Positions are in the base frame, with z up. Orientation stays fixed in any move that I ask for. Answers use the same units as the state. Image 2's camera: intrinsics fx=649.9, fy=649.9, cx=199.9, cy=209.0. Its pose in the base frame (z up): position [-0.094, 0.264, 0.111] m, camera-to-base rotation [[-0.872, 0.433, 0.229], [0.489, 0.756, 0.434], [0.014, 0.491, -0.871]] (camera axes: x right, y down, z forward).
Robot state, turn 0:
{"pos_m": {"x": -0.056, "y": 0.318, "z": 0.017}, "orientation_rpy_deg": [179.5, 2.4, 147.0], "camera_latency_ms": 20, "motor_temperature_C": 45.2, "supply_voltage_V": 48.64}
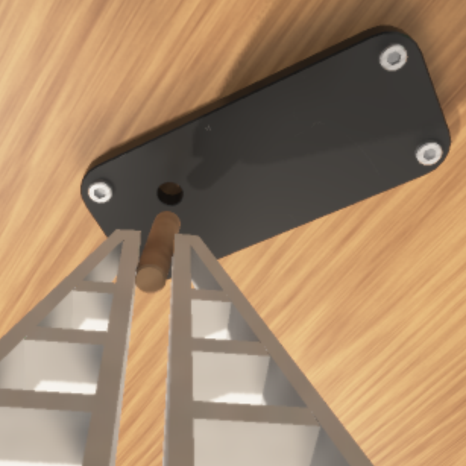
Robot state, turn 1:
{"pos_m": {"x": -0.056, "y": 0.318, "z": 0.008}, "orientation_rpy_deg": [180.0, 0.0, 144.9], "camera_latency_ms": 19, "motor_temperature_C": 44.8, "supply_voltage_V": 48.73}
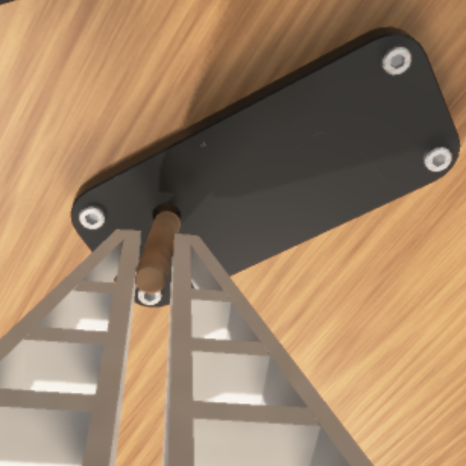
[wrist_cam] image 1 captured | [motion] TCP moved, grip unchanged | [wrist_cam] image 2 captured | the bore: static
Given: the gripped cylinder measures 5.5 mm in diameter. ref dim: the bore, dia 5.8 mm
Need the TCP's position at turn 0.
{"x": -0.056, "y": 0.318, "z": 0.017}
